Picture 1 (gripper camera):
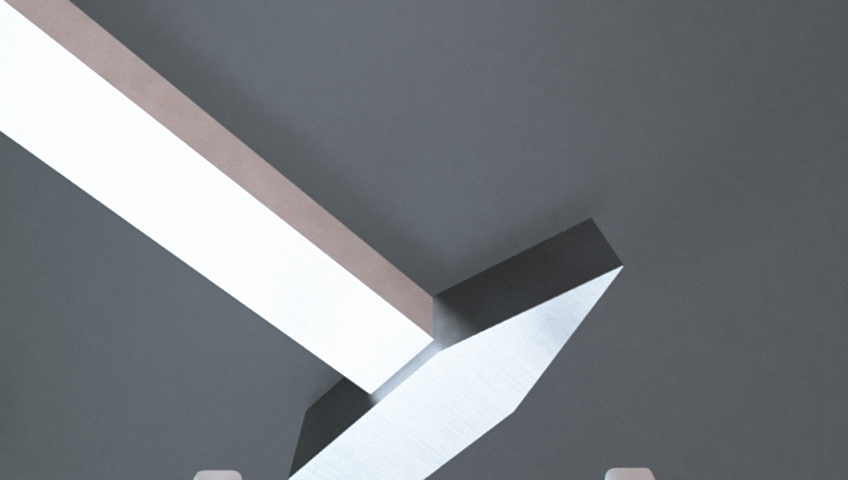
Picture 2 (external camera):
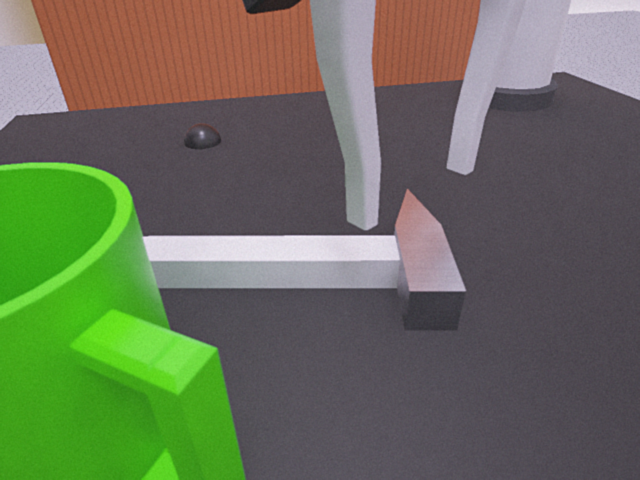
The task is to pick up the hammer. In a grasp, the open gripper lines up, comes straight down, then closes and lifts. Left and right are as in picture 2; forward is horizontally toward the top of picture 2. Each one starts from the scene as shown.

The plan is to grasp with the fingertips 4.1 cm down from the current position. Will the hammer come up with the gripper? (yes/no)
yes

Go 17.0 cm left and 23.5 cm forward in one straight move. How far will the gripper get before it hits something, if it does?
All the way

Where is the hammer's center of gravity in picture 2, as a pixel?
(399, 260)

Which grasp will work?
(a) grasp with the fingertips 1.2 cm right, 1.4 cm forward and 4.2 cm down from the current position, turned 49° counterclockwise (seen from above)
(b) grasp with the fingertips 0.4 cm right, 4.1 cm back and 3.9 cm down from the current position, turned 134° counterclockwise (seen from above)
(b)

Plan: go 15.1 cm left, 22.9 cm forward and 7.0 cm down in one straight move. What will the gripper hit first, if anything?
The table

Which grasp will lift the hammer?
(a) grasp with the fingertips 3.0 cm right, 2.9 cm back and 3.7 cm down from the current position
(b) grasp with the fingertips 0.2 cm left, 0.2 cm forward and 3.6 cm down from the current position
(b)

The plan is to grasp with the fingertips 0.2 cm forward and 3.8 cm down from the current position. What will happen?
It's held firmly, and lifts cleanly.

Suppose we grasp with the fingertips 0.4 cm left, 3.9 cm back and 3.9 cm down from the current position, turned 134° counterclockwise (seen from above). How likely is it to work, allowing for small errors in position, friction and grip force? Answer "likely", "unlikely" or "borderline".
likely

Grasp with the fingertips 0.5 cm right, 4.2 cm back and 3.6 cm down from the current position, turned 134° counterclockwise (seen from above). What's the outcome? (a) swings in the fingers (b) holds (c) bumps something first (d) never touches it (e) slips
b

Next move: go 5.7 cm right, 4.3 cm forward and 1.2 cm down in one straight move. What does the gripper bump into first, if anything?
Nothing
